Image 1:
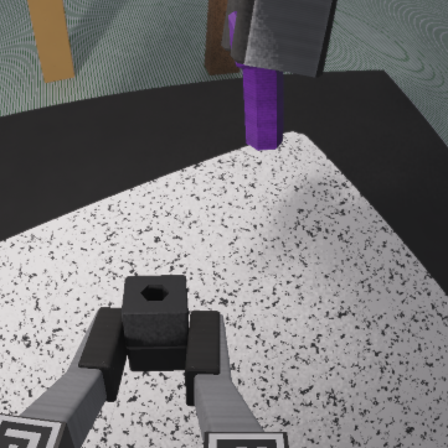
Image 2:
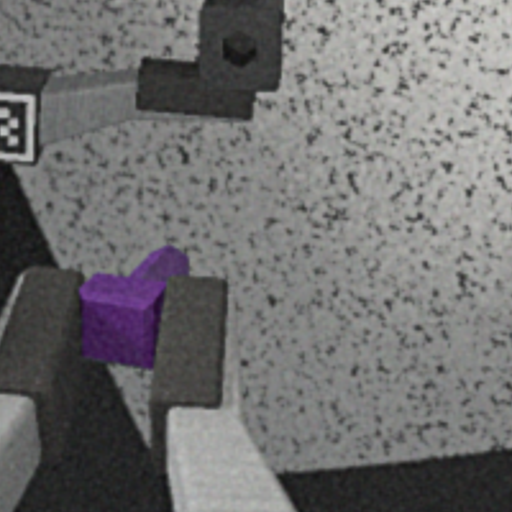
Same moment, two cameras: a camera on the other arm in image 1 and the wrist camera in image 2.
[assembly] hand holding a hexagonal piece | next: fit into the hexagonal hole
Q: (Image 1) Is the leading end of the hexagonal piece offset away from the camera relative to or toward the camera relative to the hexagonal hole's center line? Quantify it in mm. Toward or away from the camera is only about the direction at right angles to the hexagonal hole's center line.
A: toward, 6 mm
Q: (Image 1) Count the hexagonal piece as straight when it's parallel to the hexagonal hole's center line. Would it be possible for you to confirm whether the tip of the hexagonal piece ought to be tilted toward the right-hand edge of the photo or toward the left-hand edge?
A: It ought to be tilted toward the left-hand edge.
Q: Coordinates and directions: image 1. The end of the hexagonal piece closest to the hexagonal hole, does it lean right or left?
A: It leans right.
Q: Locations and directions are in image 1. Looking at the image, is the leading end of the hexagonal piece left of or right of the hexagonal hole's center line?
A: right
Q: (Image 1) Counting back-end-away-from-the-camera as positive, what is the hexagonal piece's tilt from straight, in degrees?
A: -10 degrees
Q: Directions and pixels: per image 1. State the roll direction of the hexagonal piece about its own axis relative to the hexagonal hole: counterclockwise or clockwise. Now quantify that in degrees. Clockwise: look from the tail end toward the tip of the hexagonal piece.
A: clockwise, 2°
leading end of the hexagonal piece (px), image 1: (264, 141)
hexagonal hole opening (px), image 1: (155, 292)
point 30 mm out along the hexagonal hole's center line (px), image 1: (149, 192)
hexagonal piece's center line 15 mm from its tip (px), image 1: (263, 73)
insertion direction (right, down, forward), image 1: [-0.02, 0.83, 0.55]
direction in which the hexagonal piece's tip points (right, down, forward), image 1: [0.09, 0.73, 0.68]
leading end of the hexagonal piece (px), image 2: (169, 265)
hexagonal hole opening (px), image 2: (239, 49)
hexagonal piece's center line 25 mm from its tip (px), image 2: (116, 328)
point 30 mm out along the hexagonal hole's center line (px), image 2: (227, 95)
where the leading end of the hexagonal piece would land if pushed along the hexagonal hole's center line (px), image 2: (200, 162)
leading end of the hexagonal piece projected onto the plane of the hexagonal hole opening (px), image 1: (249, 309)
